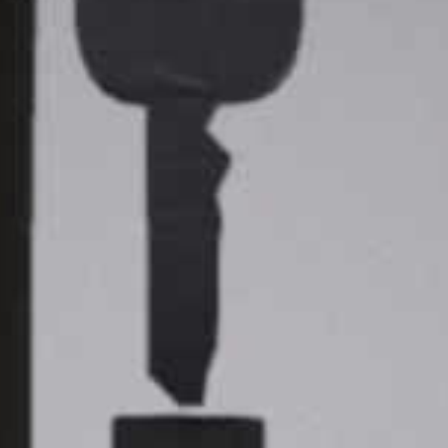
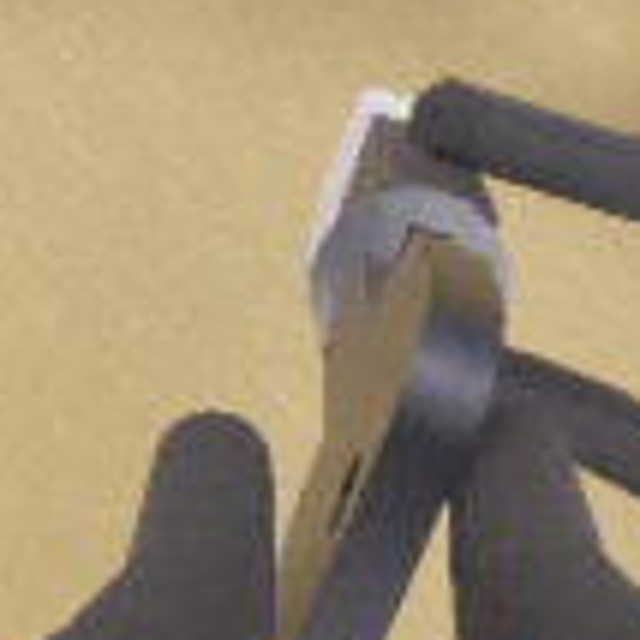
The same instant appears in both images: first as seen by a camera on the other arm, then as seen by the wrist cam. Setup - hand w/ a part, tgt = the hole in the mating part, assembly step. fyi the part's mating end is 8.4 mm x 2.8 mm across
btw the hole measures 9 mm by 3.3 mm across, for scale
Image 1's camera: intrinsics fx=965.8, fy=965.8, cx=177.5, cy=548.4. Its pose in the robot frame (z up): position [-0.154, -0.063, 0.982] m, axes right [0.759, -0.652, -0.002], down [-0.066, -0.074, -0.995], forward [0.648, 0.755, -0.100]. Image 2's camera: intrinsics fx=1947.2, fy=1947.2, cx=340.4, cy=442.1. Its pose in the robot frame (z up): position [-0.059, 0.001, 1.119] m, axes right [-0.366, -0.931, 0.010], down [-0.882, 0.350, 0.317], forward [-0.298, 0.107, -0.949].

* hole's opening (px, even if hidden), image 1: [187, 418]
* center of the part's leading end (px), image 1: [190, 406]
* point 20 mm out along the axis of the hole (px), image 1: [189, 204]
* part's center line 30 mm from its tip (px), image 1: [189, 94]
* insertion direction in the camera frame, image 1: [-0.01, 1.00, 0.10]
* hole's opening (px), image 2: [410, 288]
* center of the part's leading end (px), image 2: [365, 272]
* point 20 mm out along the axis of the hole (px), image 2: [425, 364]
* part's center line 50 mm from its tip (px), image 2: [383, 531]
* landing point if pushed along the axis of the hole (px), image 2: [365, 268]
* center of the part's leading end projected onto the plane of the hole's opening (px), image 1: [190, 419]

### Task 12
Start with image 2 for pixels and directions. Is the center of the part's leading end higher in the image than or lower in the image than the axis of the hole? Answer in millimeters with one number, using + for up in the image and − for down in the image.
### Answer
1

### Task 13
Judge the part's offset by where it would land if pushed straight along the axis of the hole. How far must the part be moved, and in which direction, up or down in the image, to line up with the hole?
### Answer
1 mm down

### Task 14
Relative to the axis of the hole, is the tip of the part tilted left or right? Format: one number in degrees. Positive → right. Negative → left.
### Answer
0

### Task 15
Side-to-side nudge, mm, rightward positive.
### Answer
3 mm

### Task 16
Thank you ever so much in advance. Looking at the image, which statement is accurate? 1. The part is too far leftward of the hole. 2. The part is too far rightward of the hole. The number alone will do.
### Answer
1

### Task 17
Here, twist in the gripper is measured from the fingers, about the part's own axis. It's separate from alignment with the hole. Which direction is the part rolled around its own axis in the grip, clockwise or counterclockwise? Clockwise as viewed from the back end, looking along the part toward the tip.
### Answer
clockwise

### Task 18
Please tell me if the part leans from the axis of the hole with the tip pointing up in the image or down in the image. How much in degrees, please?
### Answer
up, 1°
